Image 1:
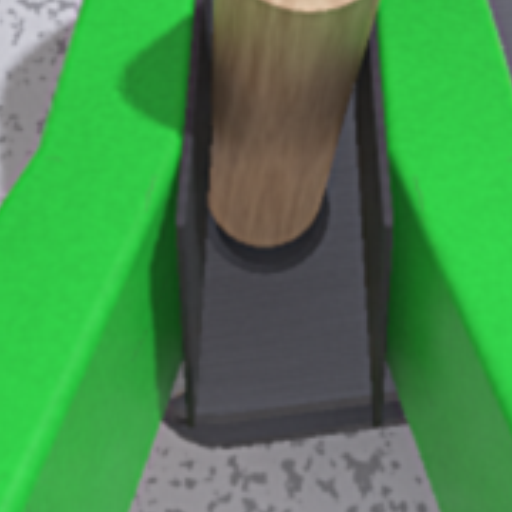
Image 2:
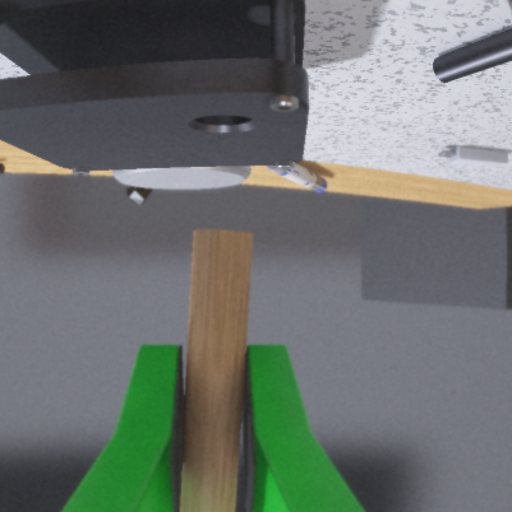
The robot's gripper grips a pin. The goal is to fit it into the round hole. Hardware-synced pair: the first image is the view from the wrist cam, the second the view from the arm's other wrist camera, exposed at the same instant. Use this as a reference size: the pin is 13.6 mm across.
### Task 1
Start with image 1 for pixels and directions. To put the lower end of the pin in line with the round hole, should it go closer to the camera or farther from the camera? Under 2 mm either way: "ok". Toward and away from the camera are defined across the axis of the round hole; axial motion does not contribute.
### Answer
farther
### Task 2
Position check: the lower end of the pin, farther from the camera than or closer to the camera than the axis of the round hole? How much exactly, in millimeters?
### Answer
5.0 mm closer
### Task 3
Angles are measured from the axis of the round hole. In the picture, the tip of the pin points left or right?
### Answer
left
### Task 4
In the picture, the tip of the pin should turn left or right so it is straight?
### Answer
right
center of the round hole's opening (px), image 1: [265, 209]
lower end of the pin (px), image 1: [264, 187]
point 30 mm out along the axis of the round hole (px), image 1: [263, 137]
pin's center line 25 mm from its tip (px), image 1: [275, 118]
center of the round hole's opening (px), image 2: [223, 124]
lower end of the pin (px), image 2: [223, 232]
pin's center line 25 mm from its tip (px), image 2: [217, 341]
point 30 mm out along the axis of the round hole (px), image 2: [223, 247]
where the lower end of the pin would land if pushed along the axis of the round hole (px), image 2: [223, 119]
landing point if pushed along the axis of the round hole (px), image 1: [266, 246]
